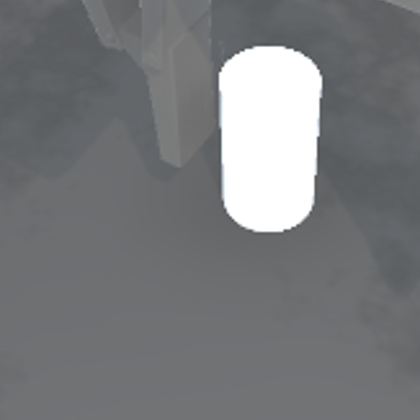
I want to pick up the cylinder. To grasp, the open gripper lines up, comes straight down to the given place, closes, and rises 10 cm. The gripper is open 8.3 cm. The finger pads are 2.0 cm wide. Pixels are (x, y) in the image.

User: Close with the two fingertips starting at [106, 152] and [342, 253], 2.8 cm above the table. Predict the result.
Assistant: The fingers miss it, and close on air.
